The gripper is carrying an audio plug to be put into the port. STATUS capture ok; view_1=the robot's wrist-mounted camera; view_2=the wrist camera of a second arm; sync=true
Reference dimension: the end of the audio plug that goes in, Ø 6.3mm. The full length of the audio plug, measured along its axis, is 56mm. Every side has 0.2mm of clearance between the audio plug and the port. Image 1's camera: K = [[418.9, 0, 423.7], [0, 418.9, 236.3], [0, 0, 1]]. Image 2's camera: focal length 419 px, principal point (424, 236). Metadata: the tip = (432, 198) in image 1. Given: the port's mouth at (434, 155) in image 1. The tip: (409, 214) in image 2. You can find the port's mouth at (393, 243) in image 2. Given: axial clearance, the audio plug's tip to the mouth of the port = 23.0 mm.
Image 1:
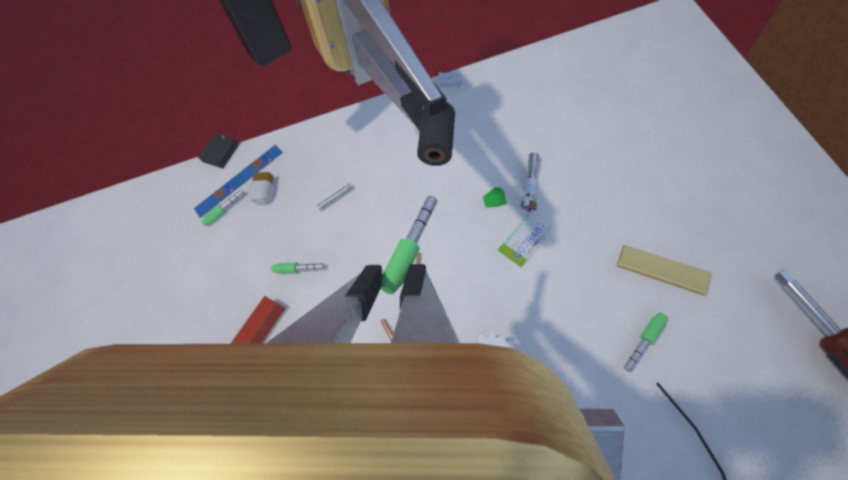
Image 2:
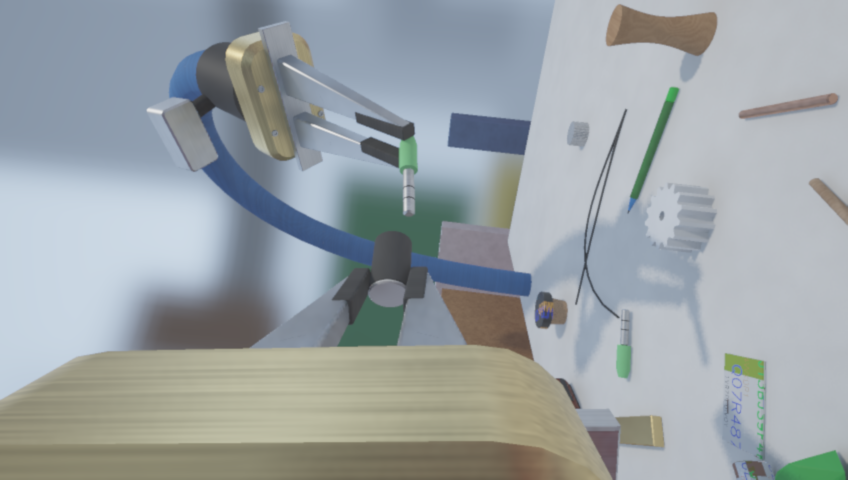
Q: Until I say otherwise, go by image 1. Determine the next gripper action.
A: Swing the audio plug's rear end 18° right, pivoting on its tip. Move the audio plug 1 mm left and 7 mm toward the camera. Then guide it straight in.

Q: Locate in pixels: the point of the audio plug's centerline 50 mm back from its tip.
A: (392, 279)

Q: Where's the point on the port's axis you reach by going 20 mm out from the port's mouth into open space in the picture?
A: (431, 185)

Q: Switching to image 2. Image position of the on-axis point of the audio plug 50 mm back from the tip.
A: (408, 143)

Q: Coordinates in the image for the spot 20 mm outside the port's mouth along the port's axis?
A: (395, 217)

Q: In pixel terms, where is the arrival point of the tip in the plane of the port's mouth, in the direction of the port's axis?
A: (407, 244)

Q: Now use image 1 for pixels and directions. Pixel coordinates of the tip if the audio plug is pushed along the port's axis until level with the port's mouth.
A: (436, 163)

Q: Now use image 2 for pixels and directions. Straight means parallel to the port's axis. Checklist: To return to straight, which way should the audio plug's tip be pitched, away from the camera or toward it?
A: The tip should be pitched 17° toward the camera.

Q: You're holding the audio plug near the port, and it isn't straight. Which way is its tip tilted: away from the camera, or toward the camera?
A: away
